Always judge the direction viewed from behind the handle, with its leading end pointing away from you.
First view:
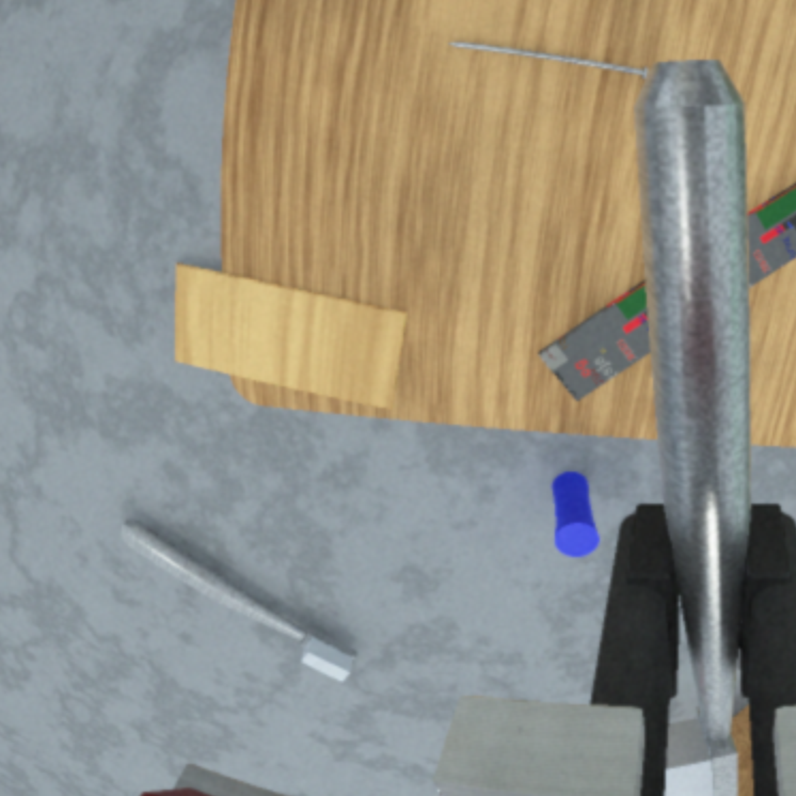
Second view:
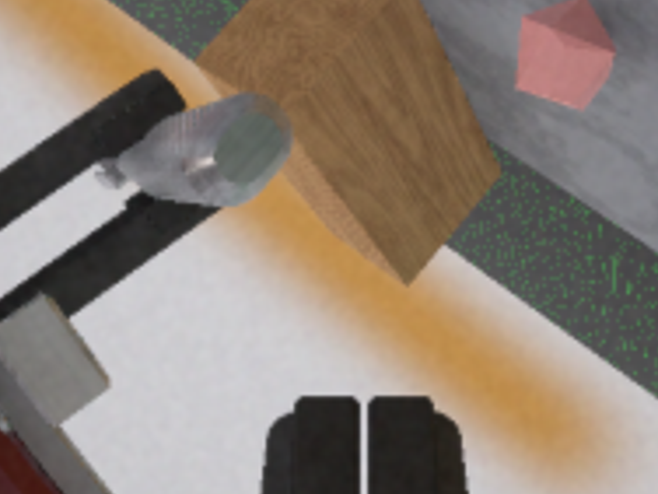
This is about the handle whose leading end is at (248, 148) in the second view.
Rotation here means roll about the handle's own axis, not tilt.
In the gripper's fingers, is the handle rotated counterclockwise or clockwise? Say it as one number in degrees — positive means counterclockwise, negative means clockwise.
-13.9
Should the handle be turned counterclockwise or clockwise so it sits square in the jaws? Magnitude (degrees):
counterclockwise, 13.9°
